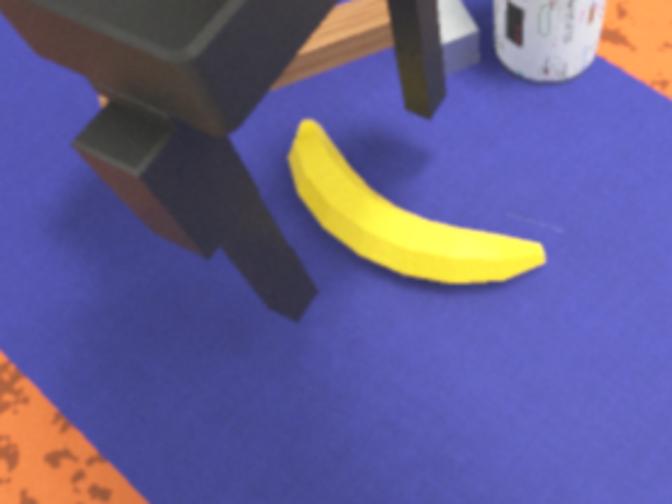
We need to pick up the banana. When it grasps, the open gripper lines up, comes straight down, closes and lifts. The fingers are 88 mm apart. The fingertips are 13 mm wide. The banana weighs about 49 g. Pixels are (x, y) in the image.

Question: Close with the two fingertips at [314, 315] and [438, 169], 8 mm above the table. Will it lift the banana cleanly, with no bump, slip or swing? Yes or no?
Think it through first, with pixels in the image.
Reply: Way in: clear.
The fingers overlap it by 16 mm from their tips.
Width at the pads: 28 mm
Once gripped, the pads press on it about 5° from head-on.
Weight: about 49 g
Center of mass: [388, 218], 7 mm horizontally from the middle of where it's gripped
The pads can hold that.
Answer: Yes
